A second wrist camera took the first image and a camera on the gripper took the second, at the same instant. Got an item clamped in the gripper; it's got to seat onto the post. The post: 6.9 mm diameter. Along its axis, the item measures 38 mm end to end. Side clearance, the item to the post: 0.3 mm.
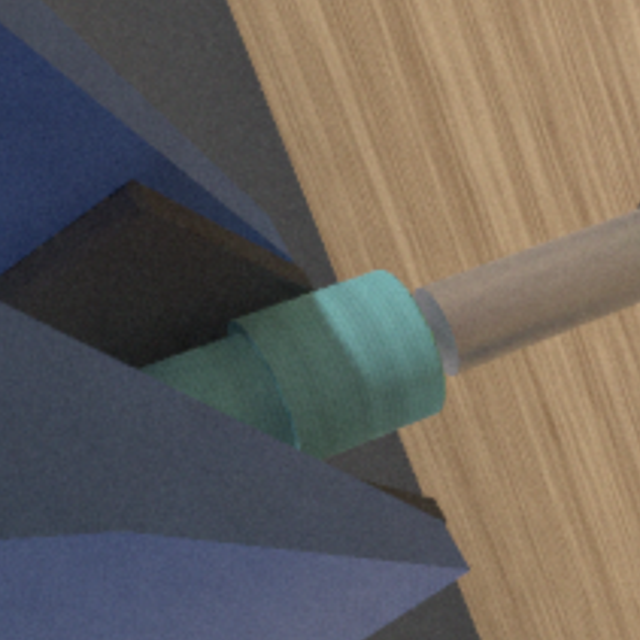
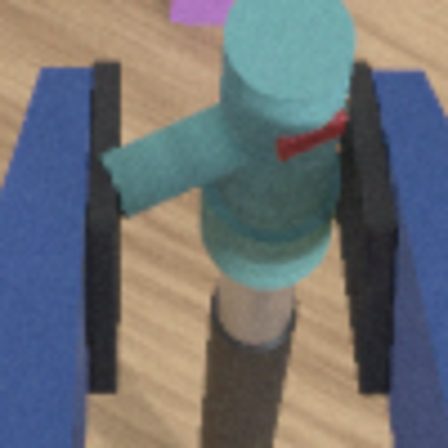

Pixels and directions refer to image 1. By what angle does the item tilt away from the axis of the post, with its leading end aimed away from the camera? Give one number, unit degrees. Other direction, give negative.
0
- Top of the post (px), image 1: (435, 332)
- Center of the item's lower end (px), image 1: (410, 341)
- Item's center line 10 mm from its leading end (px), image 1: (284, 389)
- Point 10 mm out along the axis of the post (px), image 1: (311, 378)
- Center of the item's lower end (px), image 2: (265, 223)
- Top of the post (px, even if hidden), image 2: (264, 231)
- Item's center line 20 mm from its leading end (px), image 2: (277, 133)
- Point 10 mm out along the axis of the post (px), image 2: (269, 189)
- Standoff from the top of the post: 0.2 cm
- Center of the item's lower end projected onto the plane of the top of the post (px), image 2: (264, 231)
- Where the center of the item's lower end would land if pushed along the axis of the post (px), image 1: (435, 332)
